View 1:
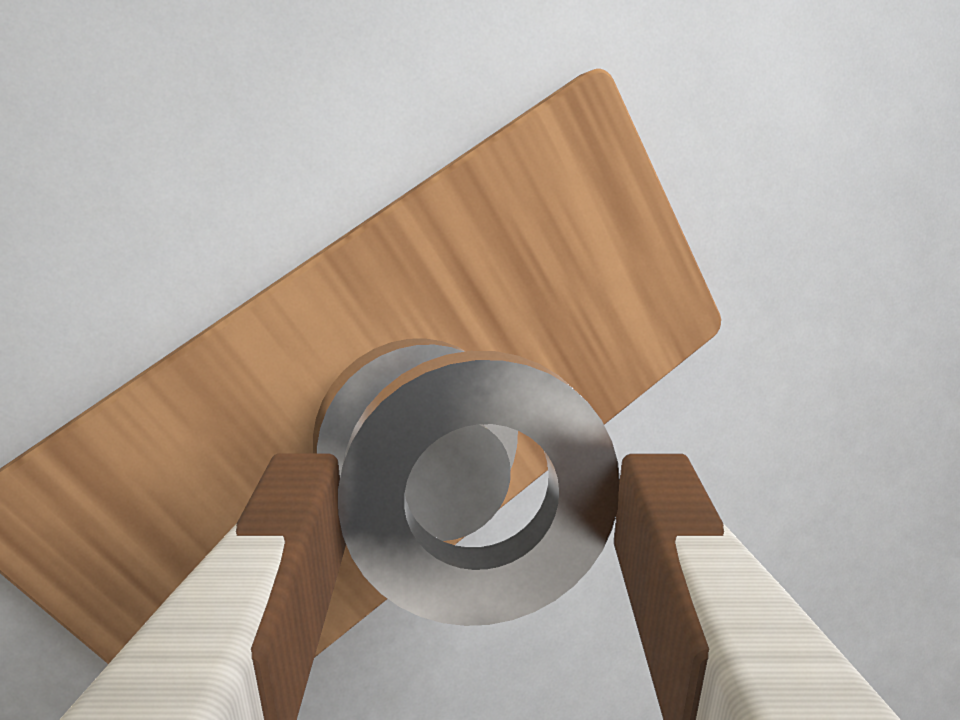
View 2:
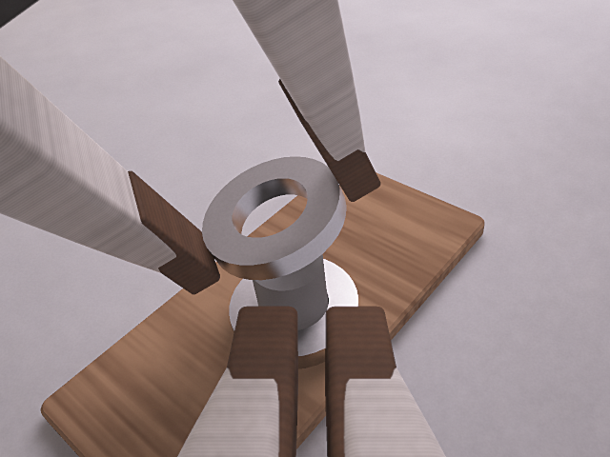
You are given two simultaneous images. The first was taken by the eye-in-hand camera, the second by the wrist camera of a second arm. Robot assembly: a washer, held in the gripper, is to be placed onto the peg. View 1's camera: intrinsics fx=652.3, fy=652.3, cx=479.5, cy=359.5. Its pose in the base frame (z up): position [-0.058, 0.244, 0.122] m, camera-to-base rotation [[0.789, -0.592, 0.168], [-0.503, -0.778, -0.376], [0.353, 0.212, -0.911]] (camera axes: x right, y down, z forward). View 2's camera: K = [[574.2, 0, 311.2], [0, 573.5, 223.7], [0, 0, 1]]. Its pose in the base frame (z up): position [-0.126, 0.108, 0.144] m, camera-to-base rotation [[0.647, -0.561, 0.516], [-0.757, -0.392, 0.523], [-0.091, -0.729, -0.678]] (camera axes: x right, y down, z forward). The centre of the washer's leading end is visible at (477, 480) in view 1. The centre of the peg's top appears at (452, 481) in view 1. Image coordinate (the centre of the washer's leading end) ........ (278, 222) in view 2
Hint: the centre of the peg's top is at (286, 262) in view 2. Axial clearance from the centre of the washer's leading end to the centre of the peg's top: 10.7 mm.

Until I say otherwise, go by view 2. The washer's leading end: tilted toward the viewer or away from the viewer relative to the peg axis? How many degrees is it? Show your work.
If it were straight, the washer would be seen about 48° from end-on
It's seen about 48° from end-on
Its back end leans 48 - 48 = 0°
Answer: 0 degrees
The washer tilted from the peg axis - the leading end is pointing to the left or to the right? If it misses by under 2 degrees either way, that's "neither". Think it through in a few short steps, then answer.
Leading end at (278, 222)
10 mm back along its center line: (264, 197)
If it were straight, that would be at (272, 194)
The difference has a component of 9.1 px to the left
At about 3.92 px/mm, that's 9.1 / 3.92 = 2.3 mm
Its back end leans asin(2.3 / 10) = 13° that way, so its leading end points to the right
Answer: Right
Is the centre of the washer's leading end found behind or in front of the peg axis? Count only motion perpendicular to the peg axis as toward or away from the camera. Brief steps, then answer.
View 2: leading end at (278, 222), peg at (286, 262)
View 1: leading end at (477, 480), peg at (452, 481)
Let g be the gap along the axis, d the offset away from view 2's camera, and s the offset to the right in view 2
s ≈ -0.4 mm
In view 2 it looks 10.7 mm out along the axis: 0.69 g + 0.72 d = 10.7
In view 1 it looks 2.1 mm out along the axis: 0.49 g - 0.64 d + 0.59 s = 2.1
Solving: g = 10.7 mm, d = 4.6 mm
Answer: Behind
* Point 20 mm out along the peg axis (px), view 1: (499, 539)
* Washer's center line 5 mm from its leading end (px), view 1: (481, 494)
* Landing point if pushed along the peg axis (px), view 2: (282, 250)
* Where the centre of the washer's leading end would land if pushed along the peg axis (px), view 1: (453, 454)
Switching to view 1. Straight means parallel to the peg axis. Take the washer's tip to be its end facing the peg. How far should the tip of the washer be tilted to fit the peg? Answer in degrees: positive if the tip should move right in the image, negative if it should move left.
-13°
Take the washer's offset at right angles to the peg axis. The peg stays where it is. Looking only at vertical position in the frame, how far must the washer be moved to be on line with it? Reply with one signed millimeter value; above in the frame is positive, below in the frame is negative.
-4.6 mm
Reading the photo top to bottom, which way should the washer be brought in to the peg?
Toward the bottom
